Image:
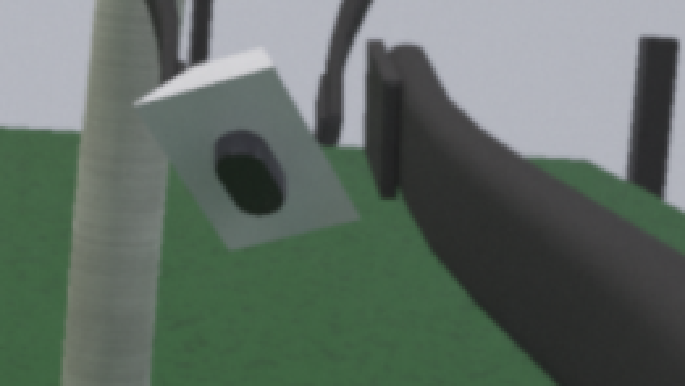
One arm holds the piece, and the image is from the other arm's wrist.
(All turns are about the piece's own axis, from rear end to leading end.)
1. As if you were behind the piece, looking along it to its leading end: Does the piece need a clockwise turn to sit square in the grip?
No
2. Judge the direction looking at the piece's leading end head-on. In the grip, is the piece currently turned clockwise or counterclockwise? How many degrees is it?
Counterclockwise, 28°
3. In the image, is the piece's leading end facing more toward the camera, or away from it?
Toward
